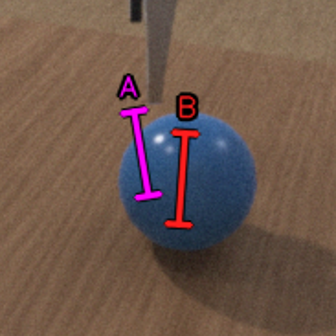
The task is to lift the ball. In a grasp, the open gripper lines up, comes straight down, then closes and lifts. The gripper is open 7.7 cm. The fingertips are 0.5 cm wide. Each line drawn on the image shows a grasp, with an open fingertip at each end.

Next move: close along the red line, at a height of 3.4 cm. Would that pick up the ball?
Yes
